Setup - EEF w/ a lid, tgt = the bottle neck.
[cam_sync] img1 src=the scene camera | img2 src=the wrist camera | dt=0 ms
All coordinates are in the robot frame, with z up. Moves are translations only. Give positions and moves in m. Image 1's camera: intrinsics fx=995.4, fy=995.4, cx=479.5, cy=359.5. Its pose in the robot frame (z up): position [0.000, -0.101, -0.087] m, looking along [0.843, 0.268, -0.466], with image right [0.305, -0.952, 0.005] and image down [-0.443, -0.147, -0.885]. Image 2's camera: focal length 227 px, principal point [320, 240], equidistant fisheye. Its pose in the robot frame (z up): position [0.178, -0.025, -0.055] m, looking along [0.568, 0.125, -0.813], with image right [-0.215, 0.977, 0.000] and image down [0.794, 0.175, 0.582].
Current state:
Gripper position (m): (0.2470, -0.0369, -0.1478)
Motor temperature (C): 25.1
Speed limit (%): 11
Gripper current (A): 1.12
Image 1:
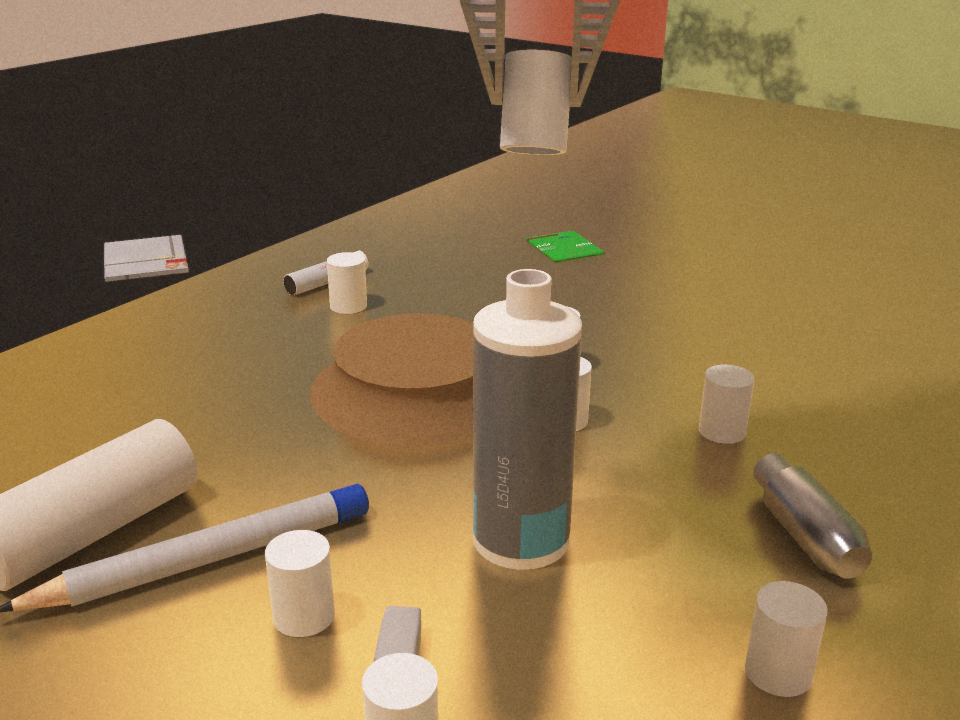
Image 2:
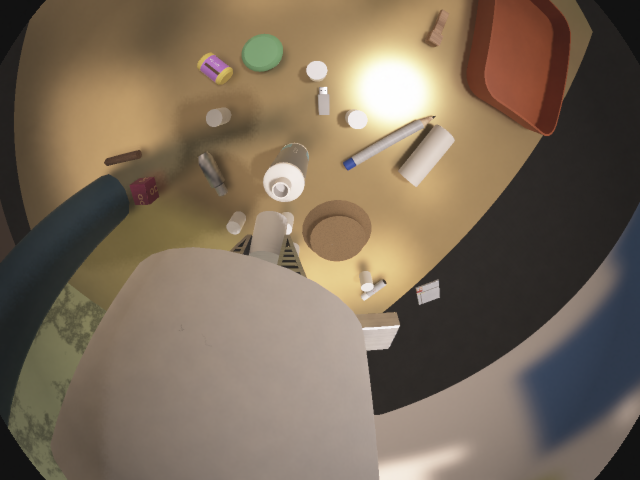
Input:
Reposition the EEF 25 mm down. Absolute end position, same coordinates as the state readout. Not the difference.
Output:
(0.2470, -0.0369, -0.1728)
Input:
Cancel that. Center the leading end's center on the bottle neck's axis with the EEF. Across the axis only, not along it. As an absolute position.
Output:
(0.2443, -0.0376, -0.1478)
